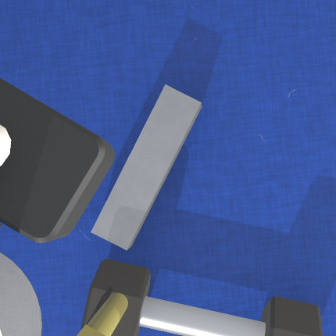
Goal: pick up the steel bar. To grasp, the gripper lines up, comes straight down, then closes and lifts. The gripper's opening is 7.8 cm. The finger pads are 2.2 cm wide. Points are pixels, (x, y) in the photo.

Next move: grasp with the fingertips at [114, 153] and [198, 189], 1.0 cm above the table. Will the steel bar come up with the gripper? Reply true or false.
true
